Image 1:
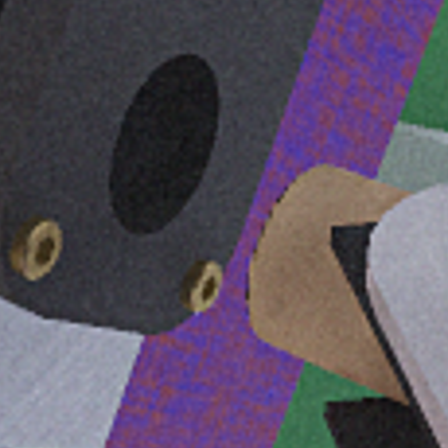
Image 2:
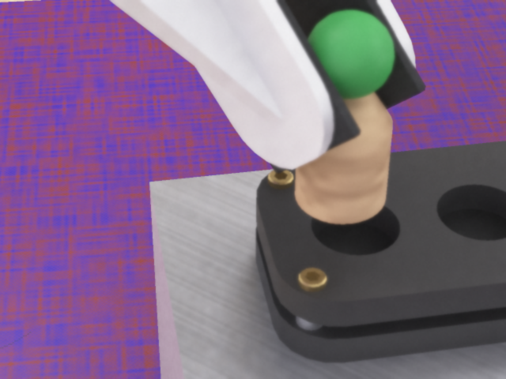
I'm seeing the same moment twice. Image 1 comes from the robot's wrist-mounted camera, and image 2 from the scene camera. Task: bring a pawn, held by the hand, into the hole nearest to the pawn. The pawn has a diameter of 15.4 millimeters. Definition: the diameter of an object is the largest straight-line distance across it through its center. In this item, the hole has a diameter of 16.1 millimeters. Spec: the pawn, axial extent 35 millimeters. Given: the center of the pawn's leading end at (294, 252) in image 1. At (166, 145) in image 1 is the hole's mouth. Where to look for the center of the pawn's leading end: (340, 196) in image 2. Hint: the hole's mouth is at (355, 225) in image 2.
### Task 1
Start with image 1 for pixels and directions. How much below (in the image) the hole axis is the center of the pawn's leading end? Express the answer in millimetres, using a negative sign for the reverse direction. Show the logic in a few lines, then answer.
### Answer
Leading end at (294, 252), hole at (166, 145)
Gap along the axis ≈ 11.4 mm
Pushed straight in, it lands at (175, 206)
Its miss has a component of 53.9 px toward the bottom of the picture
Scale that way ≈ 11.66 px/mm
Offset = 53.9 / 11.66 = 4.6 mm
=> 4.6
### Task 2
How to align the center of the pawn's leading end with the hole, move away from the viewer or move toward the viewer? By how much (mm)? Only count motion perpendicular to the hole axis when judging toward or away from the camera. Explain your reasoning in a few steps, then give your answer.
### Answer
Image 1: leading end at (294, 252), hole at (166, 145)
Image 2: leading end at (340, 196), hole at (355, 225)
Let g be the gap along the axis, d the offset away from image 1's camera, and s the offset downward in image 1
s ≈ 4.6 mm
In image 1 it looks 12.5 mm out along the axis: 0.87 g + 0.49 d - 0.01 s = 12.5
In image 2 it looks 4.7 mm out along the axis: 0.76 g - 0.62 d - 0.18 s = 4.7
Solving: g = 11.5 mm, d = 5.2 mm
=> toward, 5.2 mm
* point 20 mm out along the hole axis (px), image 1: (389, 225)
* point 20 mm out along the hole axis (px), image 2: (362, 136)
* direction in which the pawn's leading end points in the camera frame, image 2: [-0.01, 0.78, 0.62]
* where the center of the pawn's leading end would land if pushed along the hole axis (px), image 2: (336, 246)
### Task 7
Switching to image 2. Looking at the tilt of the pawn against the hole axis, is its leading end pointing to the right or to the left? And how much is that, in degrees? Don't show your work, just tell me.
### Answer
0°
